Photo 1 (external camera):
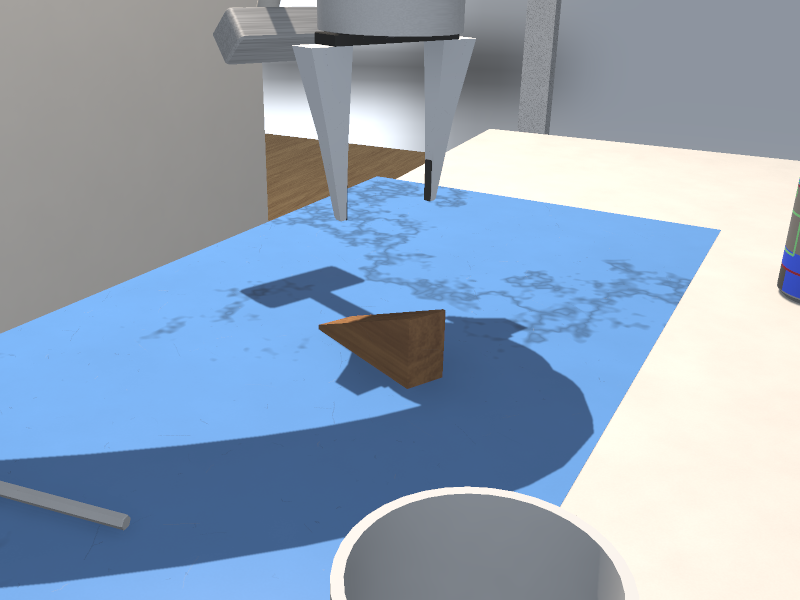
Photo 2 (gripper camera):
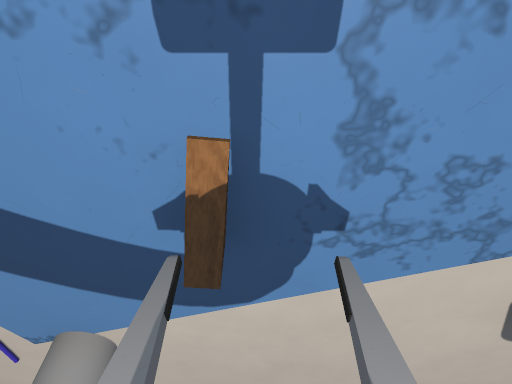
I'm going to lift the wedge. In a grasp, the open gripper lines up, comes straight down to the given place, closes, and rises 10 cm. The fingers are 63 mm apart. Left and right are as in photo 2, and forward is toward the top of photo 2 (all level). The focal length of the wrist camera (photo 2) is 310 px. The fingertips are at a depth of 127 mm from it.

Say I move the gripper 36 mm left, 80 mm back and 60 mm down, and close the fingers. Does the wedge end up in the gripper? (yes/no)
no

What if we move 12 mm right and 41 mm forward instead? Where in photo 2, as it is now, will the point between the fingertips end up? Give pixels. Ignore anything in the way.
(294, 180)

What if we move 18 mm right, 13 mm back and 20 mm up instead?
(305, 323)
